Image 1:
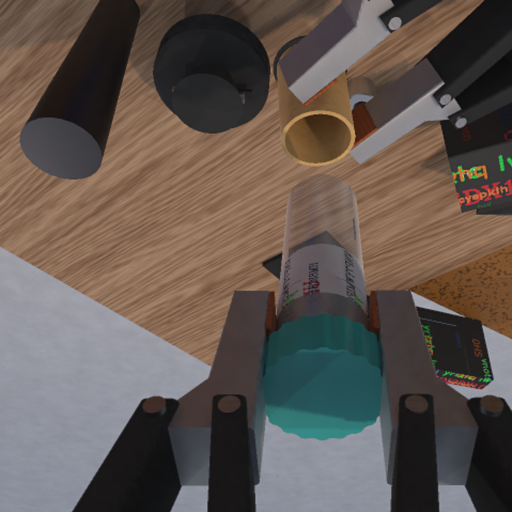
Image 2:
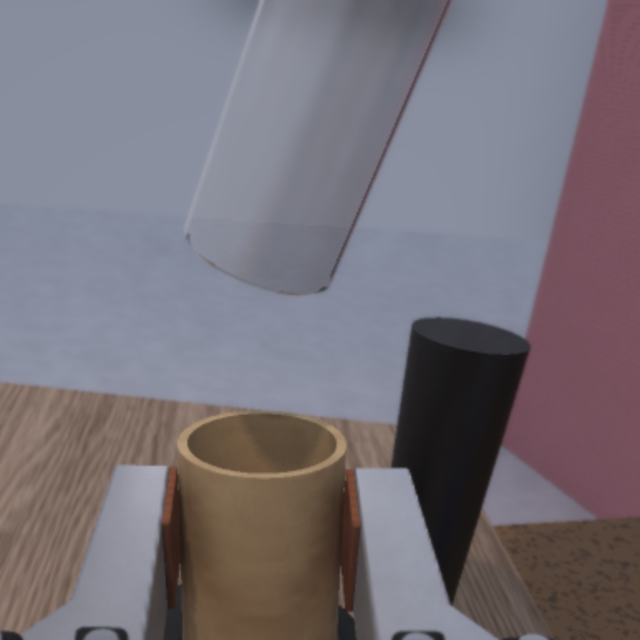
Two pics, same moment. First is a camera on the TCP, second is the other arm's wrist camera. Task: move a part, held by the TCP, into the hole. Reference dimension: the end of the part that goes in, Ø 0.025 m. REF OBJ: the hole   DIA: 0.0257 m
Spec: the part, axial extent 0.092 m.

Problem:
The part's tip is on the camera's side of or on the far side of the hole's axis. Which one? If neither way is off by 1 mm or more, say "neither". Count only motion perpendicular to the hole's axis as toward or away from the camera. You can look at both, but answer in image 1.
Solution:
far side
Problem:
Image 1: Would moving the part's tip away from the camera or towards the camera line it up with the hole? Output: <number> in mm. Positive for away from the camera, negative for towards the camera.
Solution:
-2.1
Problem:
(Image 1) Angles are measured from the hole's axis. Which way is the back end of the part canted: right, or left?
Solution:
It's canted left.
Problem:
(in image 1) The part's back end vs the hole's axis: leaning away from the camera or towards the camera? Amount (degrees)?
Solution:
towards, 21.0°
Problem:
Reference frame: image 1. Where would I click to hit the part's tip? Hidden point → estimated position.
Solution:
(322, 204)
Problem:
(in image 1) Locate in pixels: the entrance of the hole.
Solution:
(318, 139)
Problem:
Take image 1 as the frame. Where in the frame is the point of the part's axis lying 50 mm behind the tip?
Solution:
(322, 287)
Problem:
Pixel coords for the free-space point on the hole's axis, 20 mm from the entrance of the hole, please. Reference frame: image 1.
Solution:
(322, 178)
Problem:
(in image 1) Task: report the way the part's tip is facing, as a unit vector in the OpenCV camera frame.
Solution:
[0.00, -0.58, 0.82]
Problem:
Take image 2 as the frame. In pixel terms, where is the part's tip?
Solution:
(256, 260)
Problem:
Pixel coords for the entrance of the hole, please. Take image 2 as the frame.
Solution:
(262, 441)
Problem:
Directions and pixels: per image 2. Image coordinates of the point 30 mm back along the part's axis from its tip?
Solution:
(326, 76)
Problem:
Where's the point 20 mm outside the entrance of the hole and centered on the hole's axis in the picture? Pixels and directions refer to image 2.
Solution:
(263, 329)
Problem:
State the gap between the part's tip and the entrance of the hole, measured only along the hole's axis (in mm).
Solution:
30.9 mm
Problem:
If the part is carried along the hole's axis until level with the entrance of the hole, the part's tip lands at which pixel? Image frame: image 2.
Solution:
(254, 436)
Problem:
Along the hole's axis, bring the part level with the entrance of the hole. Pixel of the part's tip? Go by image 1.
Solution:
(315, 143)
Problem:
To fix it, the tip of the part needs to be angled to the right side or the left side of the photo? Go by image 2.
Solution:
It needs to be angled to the right side.
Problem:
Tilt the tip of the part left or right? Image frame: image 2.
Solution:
Right
